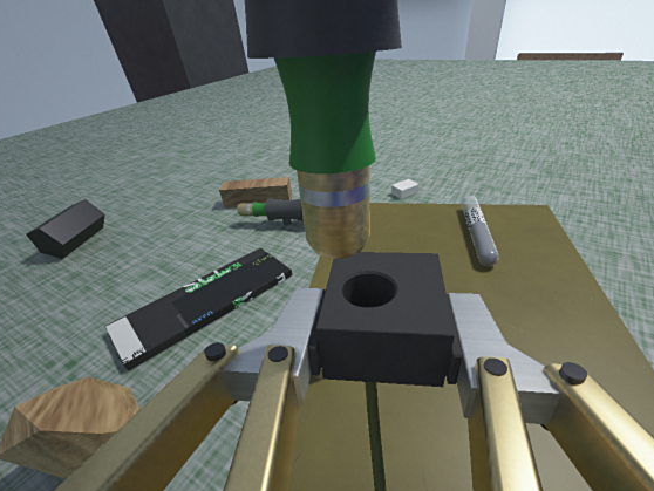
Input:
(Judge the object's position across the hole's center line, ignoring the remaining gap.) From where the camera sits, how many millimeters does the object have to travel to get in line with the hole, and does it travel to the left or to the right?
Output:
7 mm, to the right

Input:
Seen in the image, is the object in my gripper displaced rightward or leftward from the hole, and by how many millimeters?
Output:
Leftward, 7 mm

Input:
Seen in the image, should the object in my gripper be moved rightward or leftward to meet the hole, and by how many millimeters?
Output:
Rightward, 7 mm

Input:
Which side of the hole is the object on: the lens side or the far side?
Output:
the lens side
